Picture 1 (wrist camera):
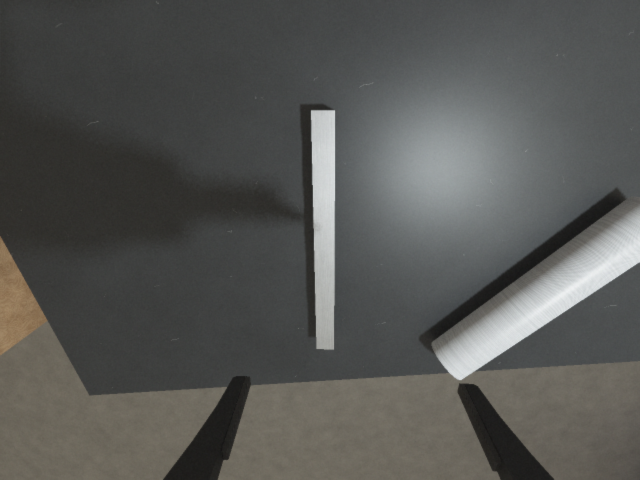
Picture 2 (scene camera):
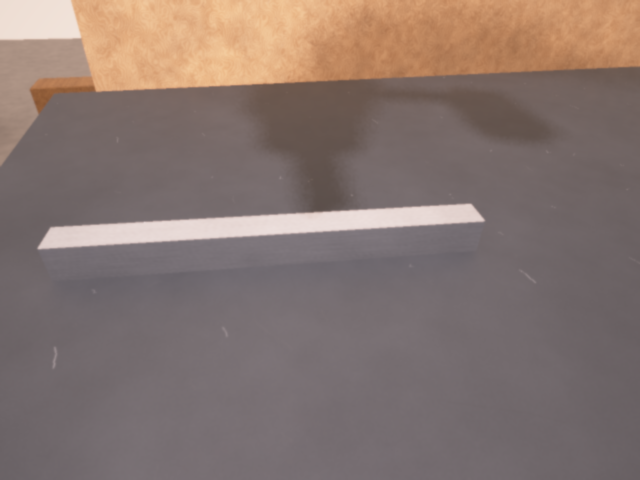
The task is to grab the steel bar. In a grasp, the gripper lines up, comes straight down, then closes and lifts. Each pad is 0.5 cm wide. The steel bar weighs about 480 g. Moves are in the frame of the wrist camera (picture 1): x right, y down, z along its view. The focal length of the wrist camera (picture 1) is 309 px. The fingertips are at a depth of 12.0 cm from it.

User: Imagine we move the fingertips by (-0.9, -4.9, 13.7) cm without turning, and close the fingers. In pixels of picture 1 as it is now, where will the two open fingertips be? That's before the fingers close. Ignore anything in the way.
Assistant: (277, 246) and (373, 248)

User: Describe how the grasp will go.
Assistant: It's held firmly, and lifts cleanly.

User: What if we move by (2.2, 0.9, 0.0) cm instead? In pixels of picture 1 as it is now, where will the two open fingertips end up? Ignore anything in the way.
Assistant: (305, 403) and (513, 410)

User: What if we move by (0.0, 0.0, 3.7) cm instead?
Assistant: (266, 347) and (425, 352)

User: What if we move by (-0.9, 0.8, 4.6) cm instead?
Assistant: (253, 356) and (403, 361)
